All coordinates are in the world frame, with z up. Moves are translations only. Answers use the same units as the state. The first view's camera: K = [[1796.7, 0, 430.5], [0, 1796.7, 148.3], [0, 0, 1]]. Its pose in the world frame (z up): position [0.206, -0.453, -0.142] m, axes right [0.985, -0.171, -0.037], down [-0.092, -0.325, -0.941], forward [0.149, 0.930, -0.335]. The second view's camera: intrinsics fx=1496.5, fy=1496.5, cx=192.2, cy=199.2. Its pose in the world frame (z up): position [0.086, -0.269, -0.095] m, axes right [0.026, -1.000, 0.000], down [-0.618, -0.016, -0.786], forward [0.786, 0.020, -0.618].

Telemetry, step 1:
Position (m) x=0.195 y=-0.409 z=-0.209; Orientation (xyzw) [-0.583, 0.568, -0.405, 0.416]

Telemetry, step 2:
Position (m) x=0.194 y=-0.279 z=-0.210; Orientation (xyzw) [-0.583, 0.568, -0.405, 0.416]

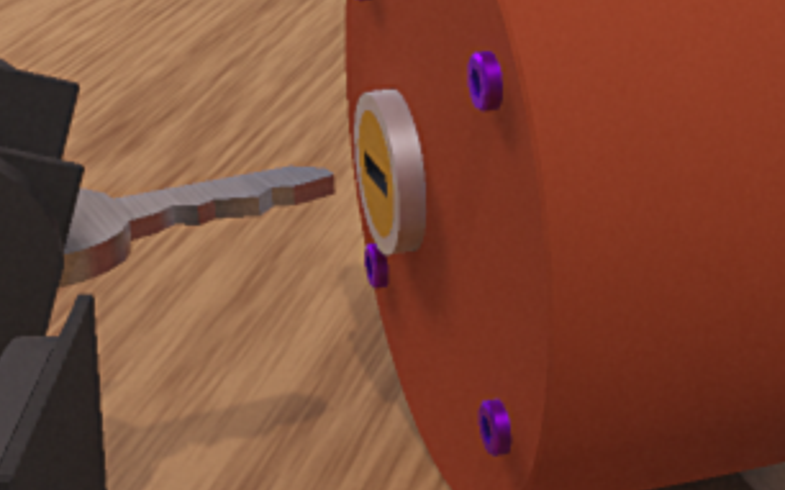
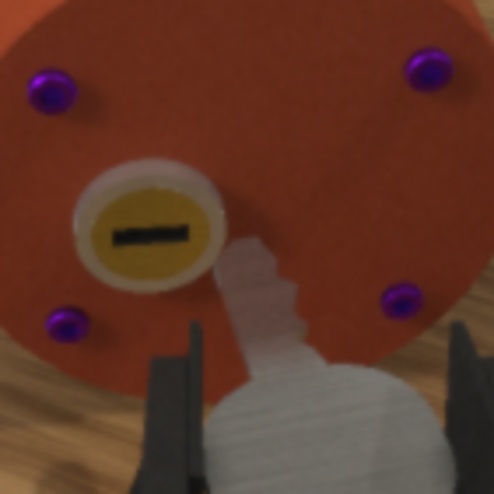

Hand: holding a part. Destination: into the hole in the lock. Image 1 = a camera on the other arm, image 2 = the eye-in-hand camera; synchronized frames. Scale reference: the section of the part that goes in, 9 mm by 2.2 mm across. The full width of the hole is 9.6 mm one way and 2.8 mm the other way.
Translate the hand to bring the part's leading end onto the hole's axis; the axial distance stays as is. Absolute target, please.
x=0.193 y=-0.268 z=-0.214
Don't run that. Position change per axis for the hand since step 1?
x=-0.001 y=0.130 z=-0.001
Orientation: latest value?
[-0.583, 0.568, -0.405, 0.416]
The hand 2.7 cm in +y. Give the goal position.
x=0.194 y=-0.252 z=-0.210
